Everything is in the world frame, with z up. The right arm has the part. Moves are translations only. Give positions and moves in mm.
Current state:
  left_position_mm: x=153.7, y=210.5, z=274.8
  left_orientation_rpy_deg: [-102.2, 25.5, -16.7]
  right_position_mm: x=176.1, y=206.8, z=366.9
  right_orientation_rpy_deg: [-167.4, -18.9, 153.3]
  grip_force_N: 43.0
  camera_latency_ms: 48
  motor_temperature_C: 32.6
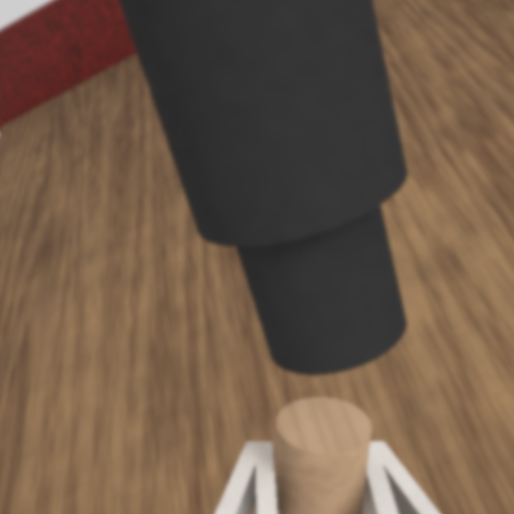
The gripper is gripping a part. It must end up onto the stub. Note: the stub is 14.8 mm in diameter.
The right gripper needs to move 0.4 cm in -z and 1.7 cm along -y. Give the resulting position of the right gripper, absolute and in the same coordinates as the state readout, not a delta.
x=176.1, y=189.8, z=362.9
